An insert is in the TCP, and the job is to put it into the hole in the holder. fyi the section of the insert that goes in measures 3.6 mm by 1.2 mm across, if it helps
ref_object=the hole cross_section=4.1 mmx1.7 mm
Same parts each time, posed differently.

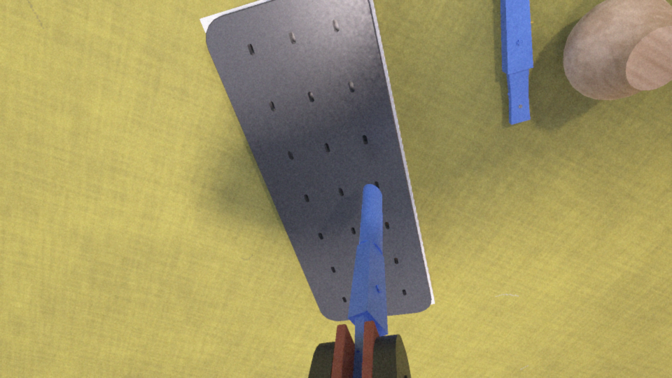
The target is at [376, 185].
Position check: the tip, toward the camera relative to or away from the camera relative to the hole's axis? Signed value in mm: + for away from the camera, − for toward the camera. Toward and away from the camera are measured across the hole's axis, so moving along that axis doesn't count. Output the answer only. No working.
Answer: -6.9
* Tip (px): [373, 185]

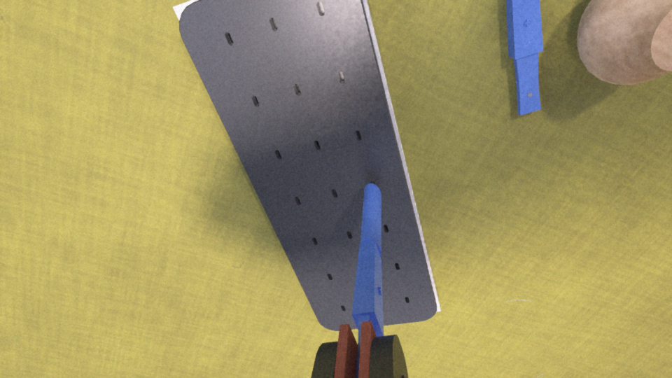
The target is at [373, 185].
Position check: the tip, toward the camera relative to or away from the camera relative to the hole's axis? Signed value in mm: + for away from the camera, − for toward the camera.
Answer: 0.0
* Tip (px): [373, 185]

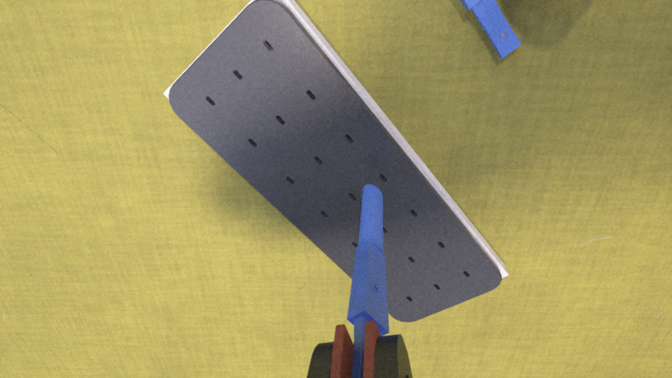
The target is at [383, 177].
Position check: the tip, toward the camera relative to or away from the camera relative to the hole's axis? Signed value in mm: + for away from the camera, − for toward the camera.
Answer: -0.2
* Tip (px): [373, 185]

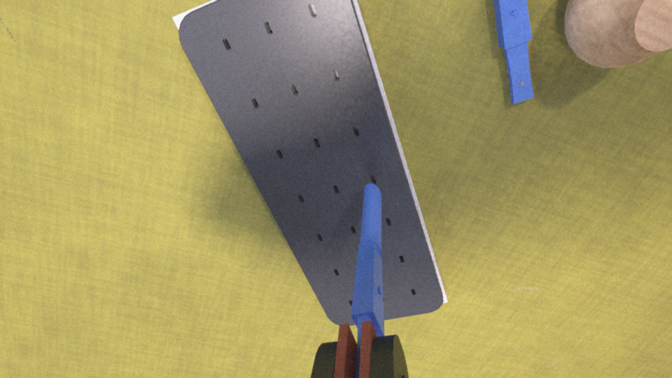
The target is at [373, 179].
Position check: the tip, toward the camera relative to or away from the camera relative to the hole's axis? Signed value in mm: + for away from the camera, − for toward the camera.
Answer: 0.0
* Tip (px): [373, 185]
